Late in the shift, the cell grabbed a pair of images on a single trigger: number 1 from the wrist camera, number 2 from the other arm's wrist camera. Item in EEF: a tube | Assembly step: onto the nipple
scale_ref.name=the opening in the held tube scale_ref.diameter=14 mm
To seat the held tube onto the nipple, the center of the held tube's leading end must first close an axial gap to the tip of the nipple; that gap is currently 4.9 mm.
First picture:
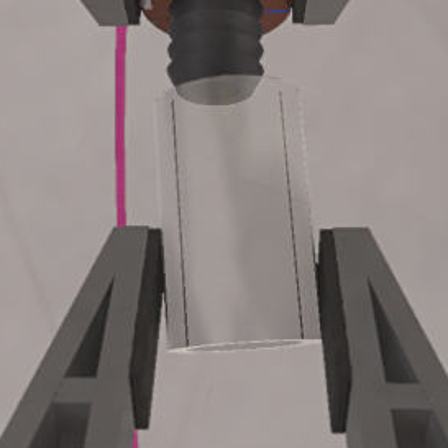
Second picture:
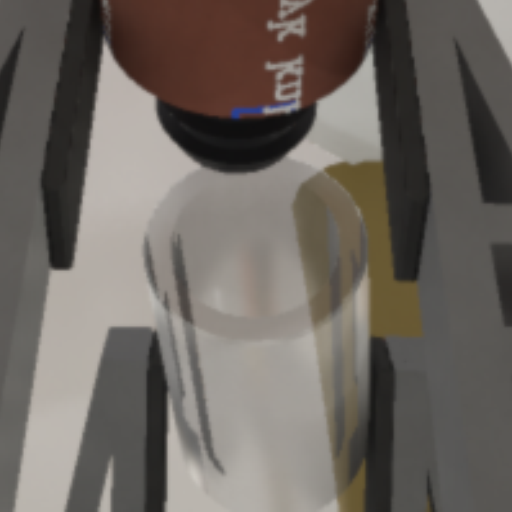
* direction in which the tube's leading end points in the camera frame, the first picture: [-0.06, -0.97, 0.23]
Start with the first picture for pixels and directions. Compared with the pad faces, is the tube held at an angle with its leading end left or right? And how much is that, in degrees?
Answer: 5° left
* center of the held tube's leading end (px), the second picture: (254, 241)
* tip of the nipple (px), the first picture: (214, 91)
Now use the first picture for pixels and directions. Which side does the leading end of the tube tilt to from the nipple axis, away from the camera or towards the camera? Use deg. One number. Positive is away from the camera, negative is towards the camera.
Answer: -3
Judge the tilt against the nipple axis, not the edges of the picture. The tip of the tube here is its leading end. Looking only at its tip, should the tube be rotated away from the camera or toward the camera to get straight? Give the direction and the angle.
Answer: Away from the camera, 3°
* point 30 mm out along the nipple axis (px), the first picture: (212, 308)
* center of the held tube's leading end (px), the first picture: (226, 100)
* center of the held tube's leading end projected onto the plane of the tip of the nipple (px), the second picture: (255, 203)
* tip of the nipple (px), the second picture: (235, 125)
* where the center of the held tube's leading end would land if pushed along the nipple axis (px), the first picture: (226, 65)
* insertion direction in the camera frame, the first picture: [0.02, -0.96, 0.28]
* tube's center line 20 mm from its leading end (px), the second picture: (267, 367)
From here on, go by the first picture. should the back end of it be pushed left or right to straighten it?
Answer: left
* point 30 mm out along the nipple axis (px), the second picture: (231, 331)
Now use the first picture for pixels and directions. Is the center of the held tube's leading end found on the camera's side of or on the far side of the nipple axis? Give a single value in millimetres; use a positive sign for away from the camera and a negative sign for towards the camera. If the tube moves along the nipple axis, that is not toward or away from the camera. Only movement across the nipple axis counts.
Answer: -8
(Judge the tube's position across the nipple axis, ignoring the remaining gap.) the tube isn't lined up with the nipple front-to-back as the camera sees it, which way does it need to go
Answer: back, away from the camera
